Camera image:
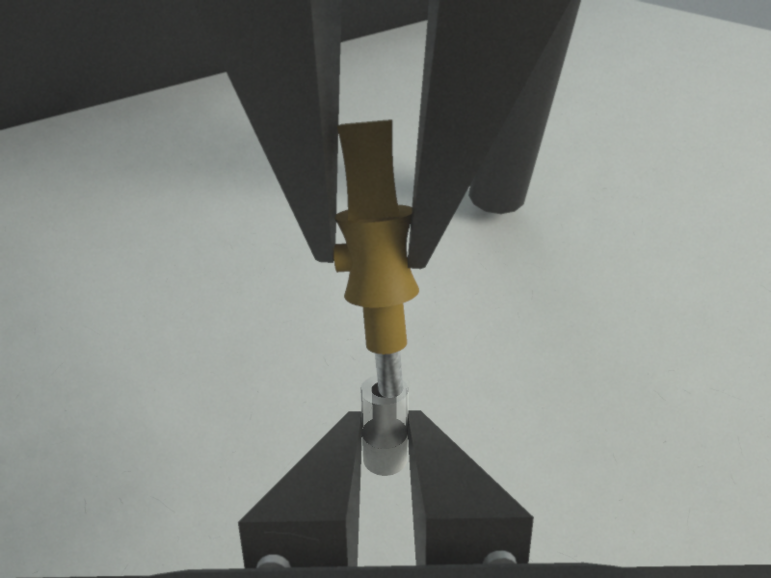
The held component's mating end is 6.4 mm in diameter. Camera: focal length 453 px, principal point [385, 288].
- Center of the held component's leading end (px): [391, 391]
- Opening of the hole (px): [384, 389]
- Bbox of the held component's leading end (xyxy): [380, 384, 402, 397]
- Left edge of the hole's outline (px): [371, 389]
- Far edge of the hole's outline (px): [384, 381]
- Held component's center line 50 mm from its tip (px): [372, 196]
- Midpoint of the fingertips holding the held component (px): [370, 260]
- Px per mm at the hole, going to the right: 3.8
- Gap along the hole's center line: 2.1 mm
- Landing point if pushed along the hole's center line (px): [391, 397]
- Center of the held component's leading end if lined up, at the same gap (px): [384, 382]
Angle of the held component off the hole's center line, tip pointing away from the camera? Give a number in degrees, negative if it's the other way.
-4
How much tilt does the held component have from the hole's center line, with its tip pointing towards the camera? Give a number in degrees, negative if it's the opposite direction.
4
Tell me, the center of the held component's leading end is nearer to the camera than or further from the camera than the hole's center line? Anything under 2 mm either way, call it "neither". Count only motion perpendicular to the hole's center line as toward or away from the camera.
Nearer
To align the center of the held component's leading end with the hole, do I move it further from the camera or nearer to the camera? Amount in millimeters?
Further, 3.5 mm
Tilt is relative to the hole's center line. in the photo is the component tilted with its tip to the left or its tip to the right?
right
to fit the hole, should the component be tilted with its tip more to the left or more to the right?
left
